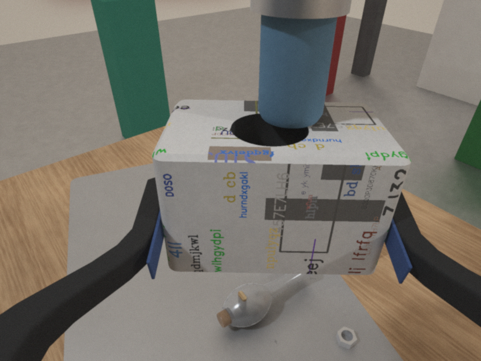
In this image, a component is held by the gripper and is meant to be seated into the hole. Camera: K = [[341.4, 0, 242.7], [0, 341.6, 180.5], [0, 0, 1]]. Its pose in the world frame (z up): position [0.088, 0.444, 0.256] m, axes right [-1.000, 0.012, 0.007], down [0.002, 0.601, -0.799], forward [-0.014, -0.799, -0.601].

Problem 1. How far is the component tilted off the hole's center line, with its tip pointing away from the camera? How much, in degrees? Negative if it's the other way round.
+2
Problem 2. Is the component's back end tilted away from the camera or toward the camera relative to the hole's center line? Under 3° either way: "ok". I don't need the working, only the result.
ok
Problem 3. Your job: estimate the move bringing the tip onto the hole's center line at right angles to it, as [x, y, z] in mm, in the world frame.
[5.5, 6.8, 0.4]
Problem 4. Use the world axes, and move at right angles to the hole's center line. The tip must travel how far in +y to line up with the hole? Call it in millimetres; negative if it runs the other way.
+6.8
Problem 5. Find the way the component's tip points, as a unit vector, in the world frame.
[0.00, 0.03, -1.00]
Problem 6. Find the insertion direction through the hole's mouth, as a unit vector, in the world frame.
[0.01, 0.06, -1.00]
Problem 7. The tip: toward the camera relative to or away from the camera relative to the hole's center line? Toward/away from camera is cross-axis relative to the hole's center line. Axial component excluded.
away
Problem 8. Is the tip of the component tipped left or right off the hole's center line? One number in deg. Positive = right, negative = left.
0
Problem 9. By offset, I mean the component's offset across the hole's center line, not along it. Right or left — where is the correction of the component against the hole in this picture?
Left
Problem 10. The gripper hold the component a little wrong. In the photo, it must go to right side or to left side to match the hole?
Left side
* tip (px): [289, 115]
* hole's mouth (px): [269, 128]
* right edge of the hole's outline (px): [308, 130]
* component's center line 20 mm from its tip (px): [297, 29]
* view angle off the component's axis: 66°
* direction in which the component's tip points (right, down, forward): [0.00, 0.82, 0.58]
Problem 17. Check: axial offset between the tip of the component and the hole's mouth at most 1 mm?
yes
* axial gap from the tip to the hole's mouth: 0.3 mm
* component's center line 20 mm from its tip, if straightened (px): [298, 28]
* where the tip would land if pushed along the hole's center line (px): [289, 116]
